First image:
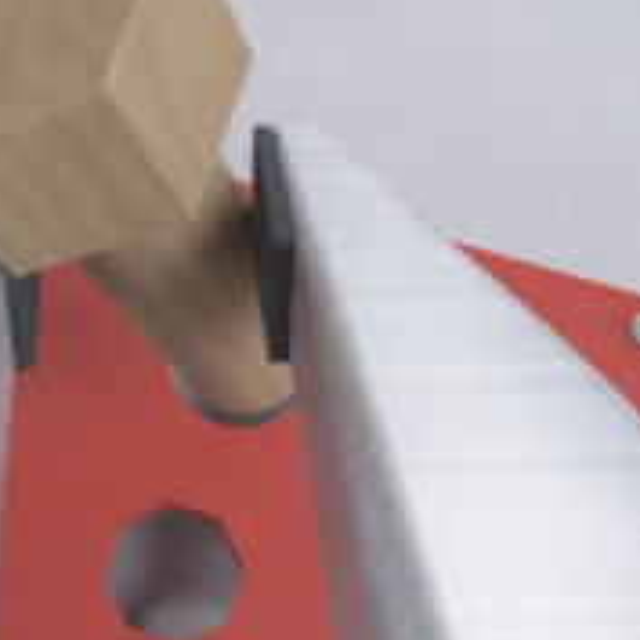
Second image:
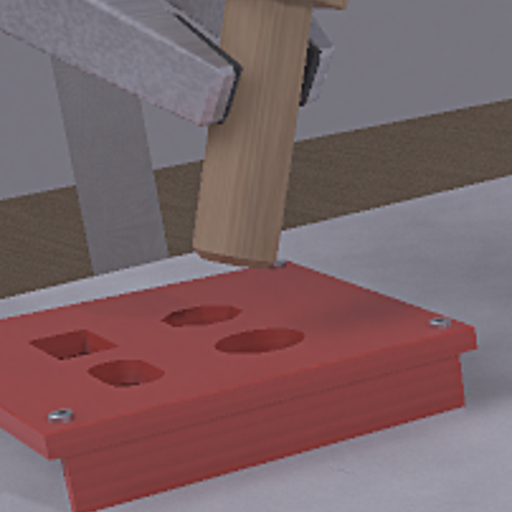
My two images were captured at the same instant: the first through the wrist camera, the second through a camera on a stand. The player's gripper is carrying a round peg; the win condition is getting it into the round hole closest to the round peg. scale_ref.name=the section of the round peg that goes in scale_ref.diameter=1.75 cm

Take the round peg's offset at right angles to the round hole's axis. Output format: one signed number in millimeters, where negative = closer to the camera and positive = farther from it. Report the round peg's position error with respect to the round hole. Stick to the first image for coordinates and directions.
-4

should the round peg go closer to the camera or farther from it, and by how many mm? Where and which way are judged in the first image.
farther from the camera, 4 mm

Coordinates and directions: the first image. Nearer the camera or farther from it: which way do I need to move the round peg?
Farther from it.

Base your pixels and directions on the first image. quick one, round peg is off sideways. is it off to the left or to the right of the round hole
to the right

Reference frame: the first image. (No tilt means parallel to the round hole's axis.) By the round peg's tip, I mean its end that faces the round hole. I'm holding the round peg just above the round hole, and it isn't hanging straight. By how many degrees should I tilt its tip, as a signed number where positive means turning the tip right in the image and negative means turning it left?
-19°

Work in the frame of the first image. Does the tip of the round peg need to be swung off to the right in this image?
No.
